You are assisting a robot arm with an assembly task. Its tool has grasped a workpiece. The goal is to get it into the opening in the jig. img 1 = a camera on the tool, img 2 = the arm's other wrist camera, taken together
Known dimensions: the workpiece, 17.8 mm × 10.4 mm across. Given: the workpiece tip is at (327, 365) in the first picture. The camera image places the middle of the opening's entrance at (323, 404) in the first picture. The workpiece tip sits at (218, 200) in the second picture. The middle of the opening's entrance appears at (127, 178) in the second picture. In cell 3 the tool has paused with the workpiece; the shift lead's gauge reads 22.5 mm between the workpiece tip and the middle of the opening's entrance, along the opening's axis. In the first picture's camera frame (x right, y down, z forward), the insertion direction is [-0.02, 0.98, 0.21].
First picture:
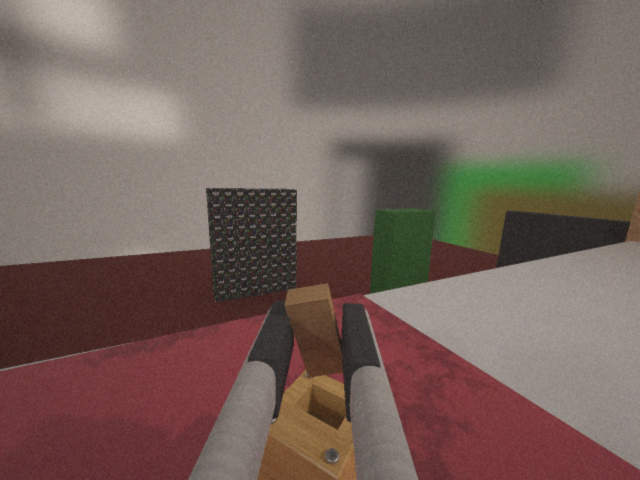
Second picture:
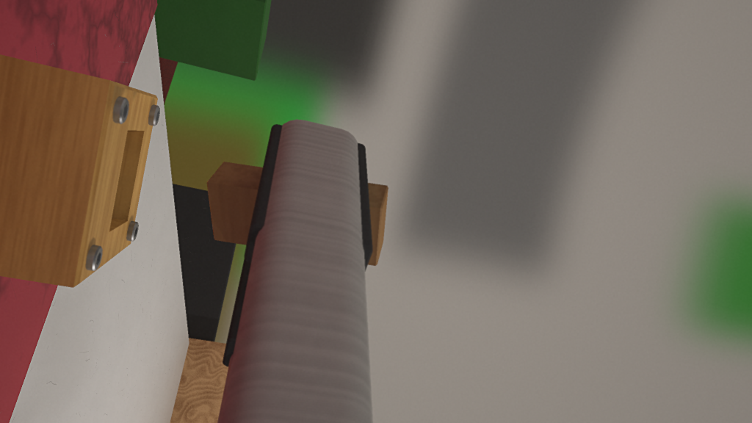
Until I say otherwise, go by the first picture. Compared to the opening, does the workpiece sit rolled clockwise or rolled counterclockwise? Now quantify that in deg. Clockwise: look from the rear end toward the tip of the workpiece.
counterclockwise, 29 degrees

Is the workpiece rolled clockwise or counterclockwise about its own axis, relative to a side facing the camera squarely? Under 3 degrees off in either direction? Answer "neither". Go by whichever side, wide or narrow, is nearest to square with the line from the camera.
clockwise

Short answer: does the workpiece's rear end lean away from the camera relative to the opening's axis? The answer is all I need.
no

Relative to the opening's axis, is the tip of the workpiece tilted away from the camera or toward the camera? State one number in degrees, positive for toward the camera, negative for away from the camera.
-13

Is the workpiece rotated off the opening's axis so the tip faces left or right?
right

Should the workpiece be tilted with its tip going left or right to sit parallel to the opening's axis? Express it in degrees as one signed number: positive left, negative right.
13
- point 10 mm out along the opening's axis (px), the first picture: (324, 387)
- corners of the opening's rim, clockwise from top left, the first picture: (312, 383), (353, 403), (337, 430), (293, 405)
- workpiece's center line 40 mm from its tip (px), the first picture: (308, 300)
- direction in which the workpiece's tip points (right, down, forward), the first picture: [0.21, 0.89, 0.41]
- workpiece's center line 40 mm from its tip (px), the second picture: (368, 224)
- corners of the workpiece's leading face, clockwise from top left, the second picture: (222, 161), (228, 217), (213, 239), (205, 181)
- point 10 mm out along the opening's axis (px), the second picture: (168, 187)
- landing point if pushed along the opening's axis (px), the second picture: (127, 182)
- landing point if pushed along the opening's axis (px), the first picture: (325, 404)
